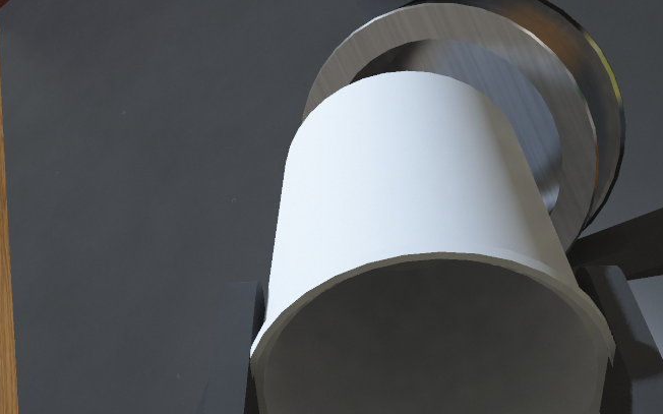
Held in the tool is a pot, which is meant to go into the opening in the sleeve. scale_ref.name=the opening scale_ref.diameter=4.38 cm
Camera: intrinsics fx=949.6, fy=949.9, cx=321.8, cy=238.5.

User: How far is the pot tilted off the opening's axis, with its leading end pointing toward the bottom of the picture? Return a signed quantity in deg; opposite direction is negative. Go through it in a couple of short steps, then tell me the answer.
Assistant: Leading end at (403, 178)
50 mm back along its center line: (428, 384)
If it were straight, that would be at (275, 282)
The difference has a component of 93.6 px toward the bottom of the picture
At about 6.94 px/mm, that's 93.6 / 6.94 = 13.5 mm
Its back end leans asin(13.5 / 50) = 16° that way, so its leading end points toward the top of the picture
Answer: -16
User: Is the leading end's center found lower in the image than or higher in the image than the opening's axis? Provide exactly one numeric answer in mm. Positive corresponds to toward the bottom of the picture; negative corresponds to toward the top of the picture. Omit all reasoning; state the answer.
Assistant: 1.0
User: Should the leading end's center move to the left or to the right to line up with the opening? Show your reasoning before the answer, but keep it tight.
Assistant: Leading end at (403, 178), opening at (439, 161)
Gap along the axis ≈ 9.8 mm
Pushed straight in, it lands at (420, 164)
Its miss has a component of 18.7 px to the left
Scale that way ≈ 5.31 px/mm
Offset = 18.7 / 5.31 = 3.5 mm
Answer: right
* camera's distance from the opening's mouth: 17.4 cm
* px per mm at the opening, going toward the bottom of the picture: 5.3
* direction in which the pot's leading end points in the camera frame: [0.00, -0.59, 0.81]
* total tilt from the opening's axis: 28 degrees
